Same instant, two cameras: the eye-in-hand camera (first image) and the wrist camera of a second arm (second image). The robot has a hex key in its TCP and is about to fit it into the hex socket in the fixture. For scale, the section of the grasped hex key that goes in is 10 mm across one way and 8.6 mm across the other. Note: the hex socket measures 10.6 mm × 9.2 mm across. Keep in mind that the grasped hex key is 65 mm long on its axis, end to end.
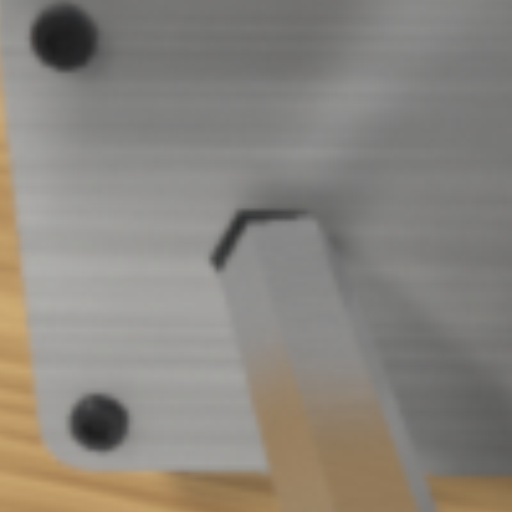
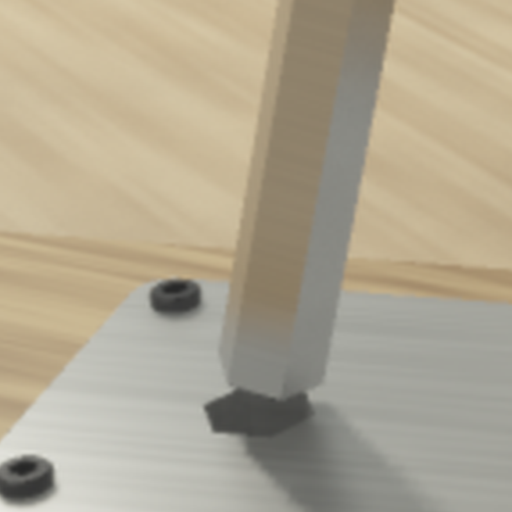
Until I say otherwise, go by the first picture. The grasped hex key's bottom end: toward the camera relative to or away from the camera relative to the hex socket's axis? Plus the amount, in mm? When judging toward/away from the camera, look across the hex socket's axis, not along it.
1.3 mm toward

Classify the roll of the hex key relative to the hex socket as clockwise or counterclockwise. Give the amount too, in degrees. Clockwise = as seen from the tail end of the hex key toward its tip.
0 degrees

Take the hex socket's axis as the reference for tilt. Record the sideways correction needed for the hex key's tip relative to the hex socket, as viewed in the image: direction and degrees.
Right, 13°

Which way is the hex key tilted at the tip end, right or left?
Left
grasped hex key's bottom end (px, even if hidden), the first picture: [280, 265]
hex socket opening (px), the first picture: [274, 260]
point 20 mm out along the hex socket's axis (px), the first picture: [252, 391]
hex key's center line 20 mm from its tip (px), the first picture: [323, 402]
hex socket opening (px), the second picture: [259, 410]
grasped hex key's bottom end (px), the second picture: [269, 374]
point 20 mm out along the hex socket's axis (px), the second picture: [244, 206]
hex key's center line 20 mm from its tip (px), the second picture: [304, 179]
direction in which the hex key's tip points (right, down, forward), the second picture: [-0.22, 0.90, 0.37]
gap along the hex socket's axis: 3.1 mm
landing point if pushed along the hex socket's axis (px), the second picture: [271, 404]
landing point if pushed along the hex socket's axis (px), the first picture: [283, 247]

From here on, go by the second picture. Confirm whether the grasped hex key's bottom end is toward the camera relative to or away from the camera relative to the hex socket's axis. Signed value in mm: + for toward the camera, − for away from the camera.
-0.8

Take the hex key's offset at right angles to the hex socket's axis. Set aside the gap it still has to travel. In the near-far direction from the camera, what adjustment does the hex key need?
Move it nearer the camera.
